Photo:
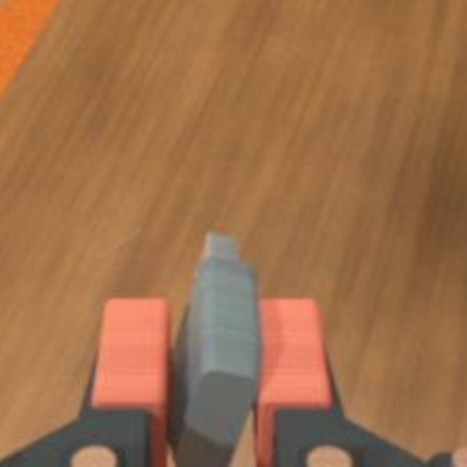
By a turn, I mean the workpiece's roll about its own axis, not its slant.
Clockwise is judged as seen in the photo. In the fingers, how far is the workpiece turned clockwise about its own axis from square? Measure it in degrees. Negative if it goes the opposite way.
15.3

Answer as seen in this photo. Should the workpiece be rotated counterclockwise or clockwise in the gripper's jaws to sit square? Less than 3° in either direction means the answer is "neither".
Counterclockwise

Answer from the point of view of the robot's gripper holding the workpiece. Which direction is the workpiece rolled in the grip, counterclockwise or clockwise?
Clockwise
